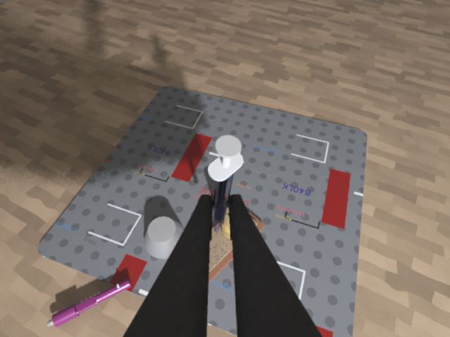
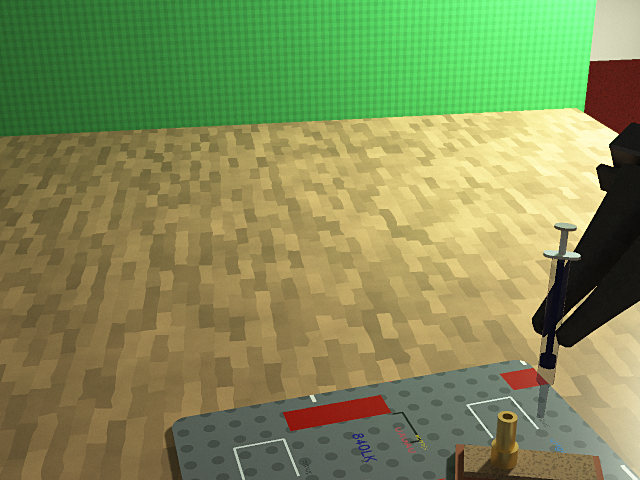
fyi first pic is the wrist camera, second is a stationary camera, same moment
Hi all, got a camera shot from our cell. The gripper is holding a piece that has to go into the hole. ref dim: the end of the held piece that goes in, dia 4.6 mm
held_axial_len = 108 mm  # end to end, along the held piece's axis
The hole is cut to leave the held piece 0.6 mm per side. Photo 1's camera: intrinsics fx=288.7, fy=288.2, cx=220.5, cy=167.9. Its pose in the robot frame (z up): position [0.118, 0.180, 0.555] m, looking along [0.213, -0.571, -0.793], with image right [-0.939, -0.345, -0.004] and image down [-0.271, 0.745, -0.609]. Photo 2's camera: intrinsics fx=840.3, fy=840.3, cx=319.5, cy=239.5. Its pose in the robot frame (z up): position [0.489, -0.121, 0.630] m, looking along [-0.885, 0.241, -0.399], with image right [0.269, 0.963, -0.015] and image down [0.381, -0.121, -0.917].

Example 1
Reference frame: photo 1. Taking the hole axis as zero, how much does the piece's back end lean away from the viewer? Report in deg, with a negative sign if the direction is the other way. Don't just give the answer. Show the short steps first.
Tip at (216, 229)
50 mm back along its center line: (220, 202)
If it were straight, that would be at (215, 193)
The difference has a component of 8.3 px toward the viewer
At about 1.43 px/mm, that's 8.3 / 1.43 = 5.8 mm
Its back end leans asin(5.8 / 50) = 7° that way, so its tip points away from the viewer
Answer: -7
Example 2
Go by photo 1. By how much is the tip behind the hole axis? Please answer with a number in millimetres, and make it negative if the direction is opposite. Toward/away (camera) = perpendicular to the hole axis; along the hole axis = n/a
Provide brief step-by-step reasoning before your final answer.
Photo 1: tip at (216, 229), hole at (231, 213)
Photo 2: tip at (540, 416), hole at (507, 416)
Let g be the gap along the axis, d the offset away from photo 1's camera, and s the offset to the right in photo 1
s ≈ -10.8 mm
In photo 1 it looks -12.4 mm out along the axis: 0.48 g + 0.88 d + 0.04 s = -12.4
In photo 2 it looks 2.3 mm out along the axis: 0.82 g - 0.43 d + 0.37 s = 2.3
Solving: g = 0.4 mm, d = -13.8 mm
Answer: -13.8
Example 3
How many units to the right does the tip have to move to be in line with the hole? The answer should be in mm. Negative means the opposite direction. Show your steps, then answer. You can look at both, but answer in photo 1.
Tip at (216, 229), hole at (231, 213)
Gap along the axis ≈ 0.4 mm
Pushed straight in, it lands at (216, 229)
Its miss has a component of 14.3 px to the left
Scale that way ≈ 1.32 px/mm
Offset = 14.3 / 1.32 = 10.8 mm
Answer: 10.8
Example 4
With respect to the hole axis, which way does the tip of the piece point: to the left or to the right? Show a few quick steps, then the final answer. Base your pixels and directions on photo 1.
Tip at (216, 229)
50 mm back along its center line: (220, 202)
If it were straight, that would be at (215, 193)
The difference has a component of 5.4 px to the right
At about 1.68 px/mm, that's 5.4 / 1.68 = 3.2 mm
Its back end leans asin(3.2 / 50) = 4° that way, so its tip points to the left
Answer: Left
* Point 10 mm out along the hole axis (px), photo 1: (231, 206)
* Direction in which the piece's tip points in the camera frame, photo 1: [-0.06, 0.51, 0.86]
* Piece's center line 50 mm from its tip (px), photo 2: (551, 331)
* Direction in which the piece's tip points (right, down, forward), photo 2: [-0.04, 0.96, 0.29]
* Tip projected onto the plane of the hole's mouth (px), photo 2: (540, 417)
